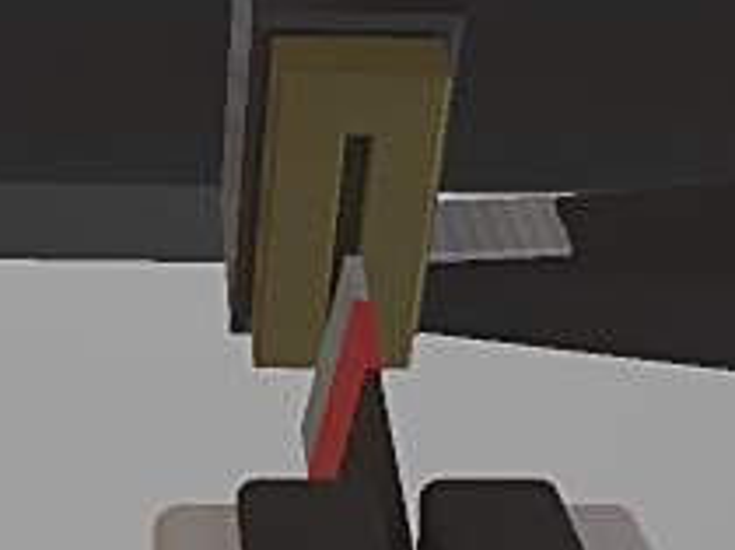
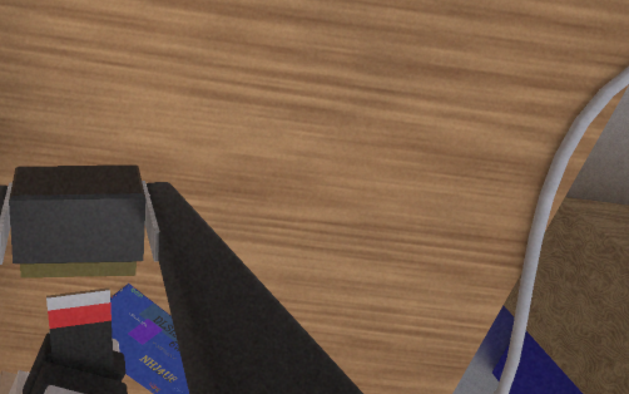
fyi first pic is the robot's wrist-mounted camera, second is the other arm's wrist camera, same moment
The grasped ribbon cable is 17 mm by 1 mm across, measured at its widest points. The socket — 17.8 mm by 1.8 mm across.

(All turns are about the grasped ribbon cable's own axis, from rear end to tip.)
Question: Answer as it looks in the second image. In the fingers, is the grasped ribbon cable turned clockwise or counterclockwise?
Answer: Counterclockwise
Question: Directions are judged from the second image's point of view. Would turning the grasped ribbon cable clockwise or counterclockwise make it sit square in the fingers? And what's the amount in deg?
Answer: 7° clockwise
